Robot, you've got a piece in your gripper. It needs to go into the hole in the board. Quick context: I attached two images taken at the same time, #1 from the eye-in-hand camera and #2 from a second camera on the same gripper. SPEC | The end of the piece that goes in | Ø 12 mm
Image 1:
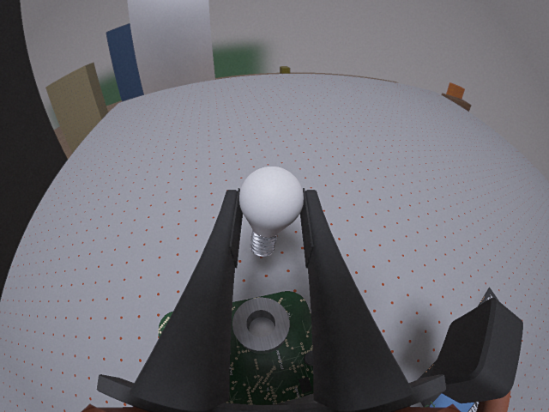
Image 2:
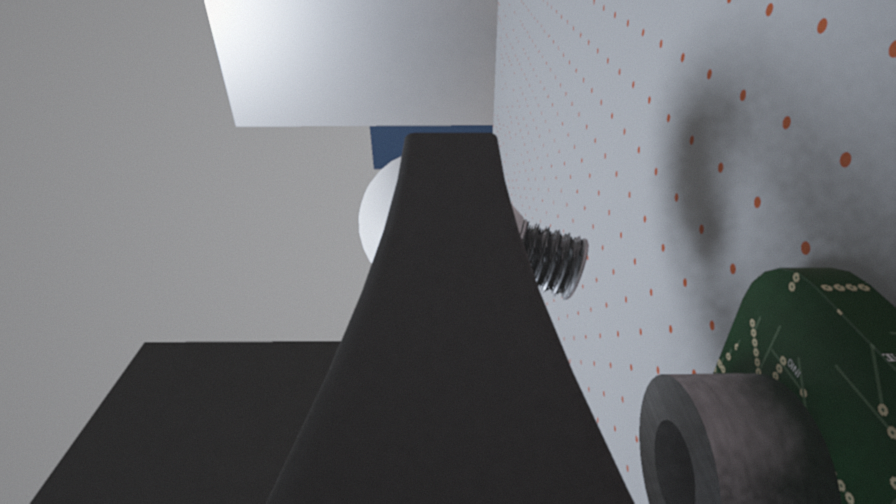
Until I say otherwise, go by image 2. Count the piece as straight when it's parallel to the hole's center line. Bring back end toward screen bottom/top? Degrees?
Toward screen bottom, 19°
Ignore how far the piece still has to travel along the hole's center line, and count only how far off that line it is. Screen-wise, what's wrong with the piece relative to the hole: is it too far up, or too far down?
It's too far up on the screen.
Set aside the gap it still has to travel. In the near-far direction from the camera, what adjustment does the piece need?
Move it nearer the camera.
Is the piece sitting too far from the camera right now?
Yes
